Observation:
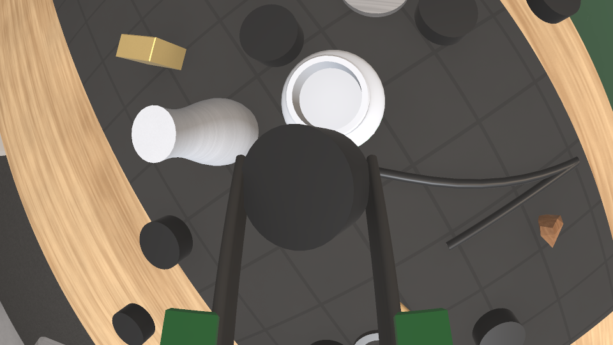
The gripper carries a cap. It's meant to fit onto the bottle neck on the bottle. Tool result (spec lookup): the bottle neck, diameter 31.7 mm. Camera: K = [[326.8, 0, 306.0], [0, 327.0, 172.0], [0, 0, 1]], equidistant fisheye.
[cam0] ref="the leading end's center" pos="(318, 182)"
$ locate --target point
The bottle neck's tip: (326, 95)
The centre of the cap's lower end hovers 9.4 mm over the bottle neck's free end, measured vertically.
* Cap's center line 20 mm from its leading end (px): (291, 188)
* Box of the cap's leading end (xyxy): [272, 128, 371, 235]
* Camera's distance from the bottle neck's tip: 12.1 cm
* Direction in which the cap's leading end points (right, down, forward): [0.42, -0.06, 0.90]
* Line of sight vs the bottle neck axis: 9 deg

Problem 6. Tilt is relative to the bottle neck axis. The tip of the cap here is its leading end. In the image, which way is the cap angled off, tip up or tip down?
Tip down

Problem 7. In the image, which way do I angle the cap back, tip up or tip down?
Tip up

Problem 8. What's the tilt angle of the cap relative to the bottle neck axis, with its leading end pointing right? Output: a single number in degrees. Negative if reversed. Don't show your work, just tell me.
14

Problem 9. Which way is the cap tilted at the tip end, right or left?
Right

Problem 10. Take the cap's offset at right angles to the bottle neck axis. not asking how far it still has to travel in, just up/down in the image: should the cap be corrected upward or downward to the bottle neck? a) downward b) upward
b
